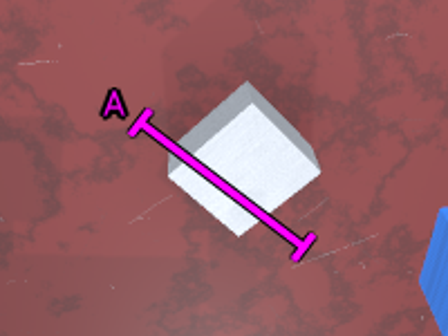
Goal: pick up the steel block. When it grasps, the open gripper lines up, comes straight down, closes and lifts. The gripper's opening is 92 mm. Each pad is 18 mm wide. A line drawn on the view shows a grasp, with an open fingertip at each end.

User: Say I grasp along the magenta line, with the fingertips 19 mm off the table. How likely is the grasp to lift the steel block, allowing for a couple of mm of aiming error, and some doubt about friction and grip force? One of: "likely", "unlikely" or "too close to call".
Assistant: likely
